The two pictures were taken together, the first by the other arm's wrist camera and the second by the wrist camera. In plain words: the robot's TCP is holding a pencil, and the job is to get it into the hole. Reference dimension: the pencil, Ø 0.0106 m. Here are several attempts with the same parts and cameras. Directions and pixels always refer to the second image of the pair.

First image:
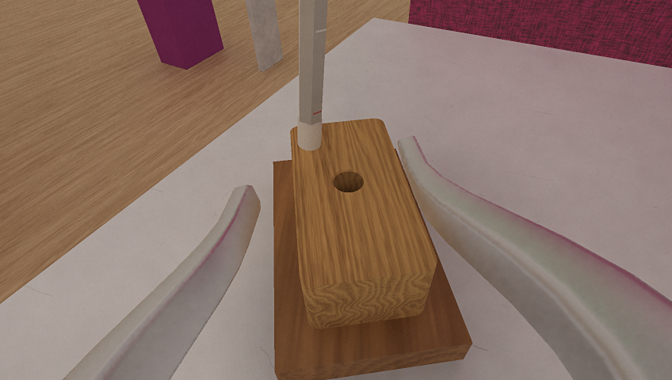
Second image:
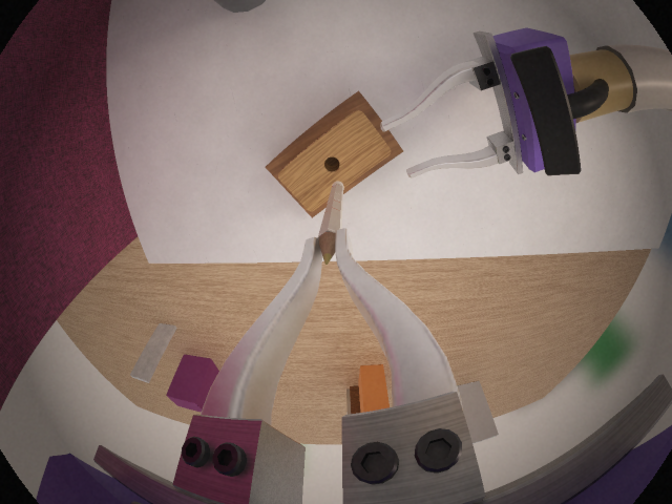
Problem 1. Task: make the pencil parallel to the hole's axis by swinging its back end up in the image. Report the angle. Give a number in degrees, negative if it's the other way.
-6

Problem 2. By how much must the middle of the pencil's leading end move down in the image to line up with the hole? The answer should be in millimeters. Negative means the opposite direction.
-17
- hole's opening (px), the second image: [331, 164]

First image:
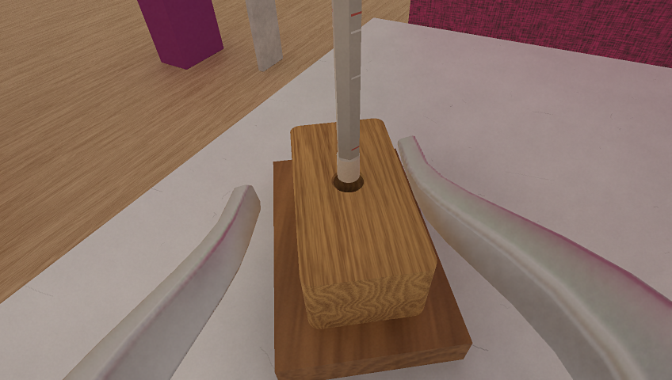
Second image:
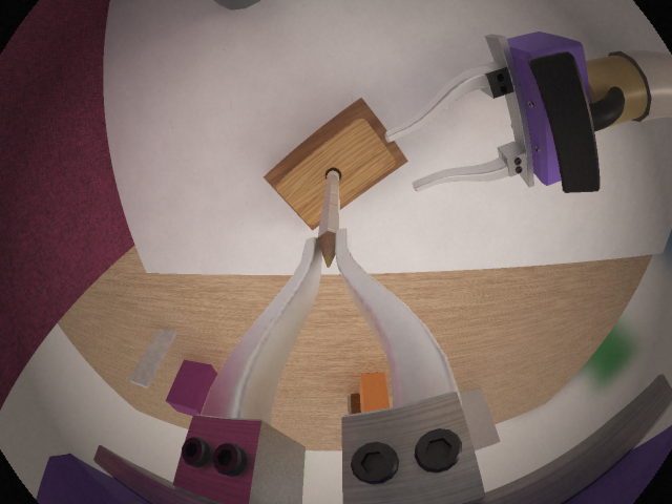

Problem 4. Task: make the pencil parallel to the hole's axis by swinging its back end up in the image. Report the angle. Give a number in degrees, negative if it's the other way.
0

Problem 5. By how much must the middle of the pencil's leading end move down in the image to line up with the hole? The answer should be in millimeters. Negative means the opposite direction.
0
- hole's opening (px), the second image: [333, 175]
